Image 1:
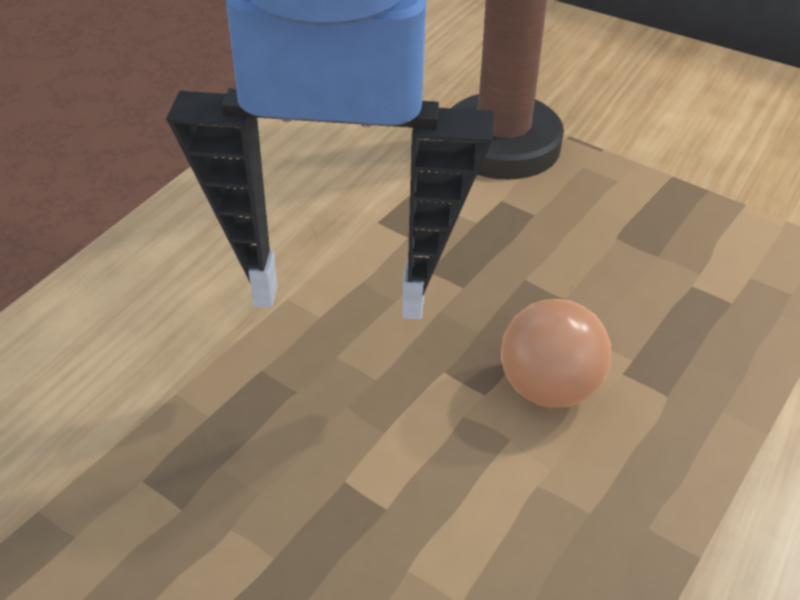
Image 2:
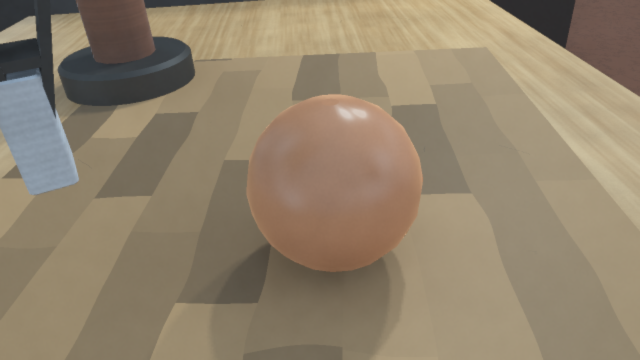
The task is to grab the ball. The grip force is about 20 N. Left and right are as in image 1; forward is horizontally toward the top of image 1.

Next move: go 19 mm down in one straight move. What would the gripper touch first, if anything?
Nothing
